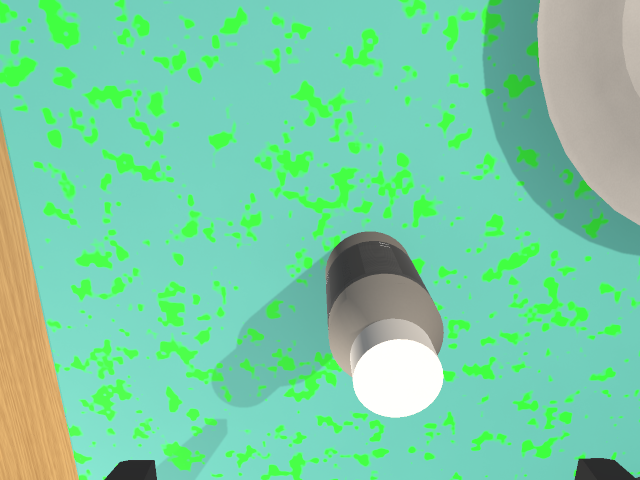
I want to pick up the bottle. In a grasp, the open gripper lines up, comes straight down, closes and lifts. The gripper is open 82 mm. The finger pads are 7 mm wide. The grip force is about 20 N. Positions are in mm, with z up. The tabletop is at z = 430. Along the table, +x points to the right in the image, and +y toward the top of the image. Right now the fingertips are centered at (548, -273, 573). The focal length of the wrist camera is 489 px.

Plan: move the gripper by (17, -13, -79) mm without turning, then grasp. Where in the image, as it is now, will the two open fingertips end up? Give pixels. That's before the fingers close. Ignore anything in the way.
(276, 334) and (506, 333)

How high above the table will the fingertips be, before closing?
64 mm

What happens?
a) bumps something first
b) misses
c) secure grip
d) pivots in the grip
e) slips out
c

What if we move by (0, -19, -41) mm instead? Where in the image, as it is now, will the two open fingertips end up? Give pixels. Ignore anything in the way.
(206, 417) and (492, 416)

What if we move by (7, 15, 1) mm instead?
(185, 408) and (629, 406)
